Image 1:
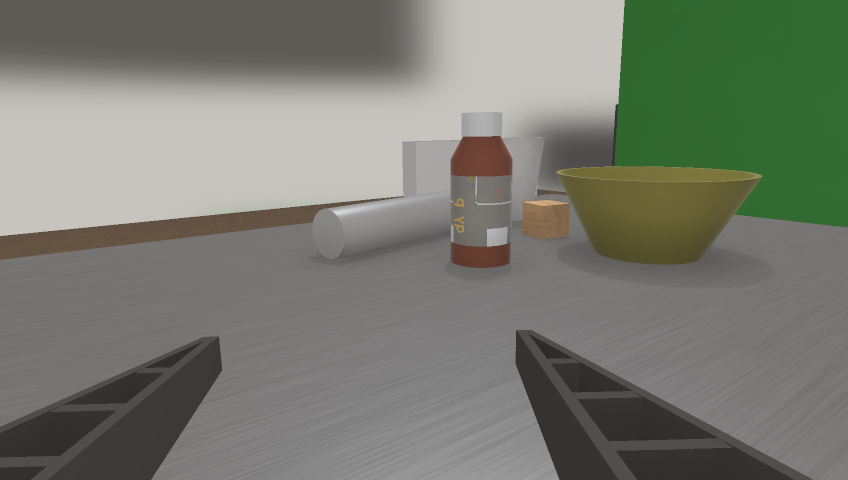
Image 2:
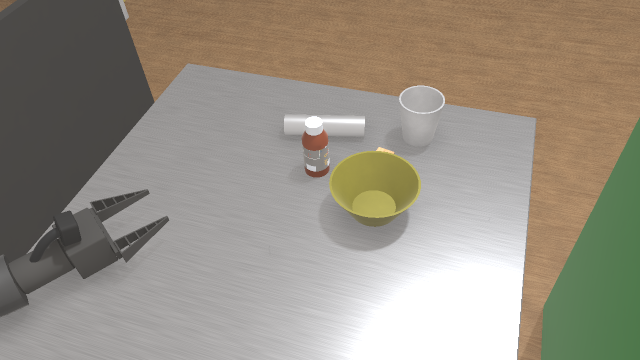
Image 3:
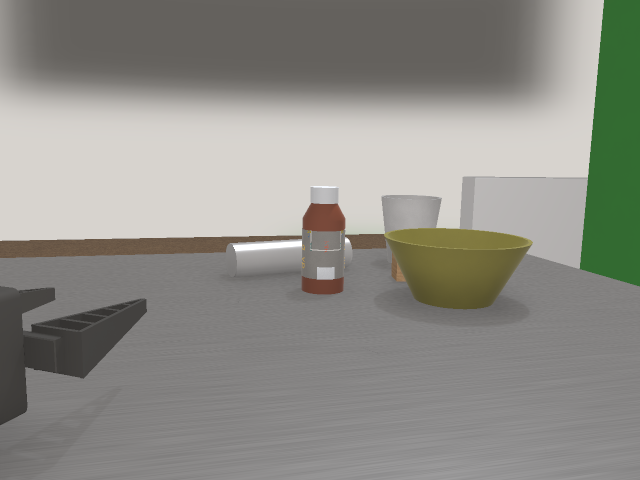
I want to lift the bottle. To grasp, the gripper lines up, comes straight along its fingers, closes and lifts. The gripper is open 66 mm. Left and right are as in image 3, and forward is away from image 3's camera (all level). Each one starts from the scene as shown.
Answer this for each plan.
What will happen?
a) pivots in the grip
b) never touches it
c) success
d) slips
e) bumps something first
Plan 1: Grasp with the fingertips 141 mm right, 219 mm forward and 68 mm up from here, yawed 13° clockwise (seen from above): b
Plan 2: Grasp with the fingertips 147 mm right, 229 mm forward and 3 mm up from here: c
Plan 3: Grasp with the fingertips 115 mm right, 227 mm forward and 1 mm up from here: e
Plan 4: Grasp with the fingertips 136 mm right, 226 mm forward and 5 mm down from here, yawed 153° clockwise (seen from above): e
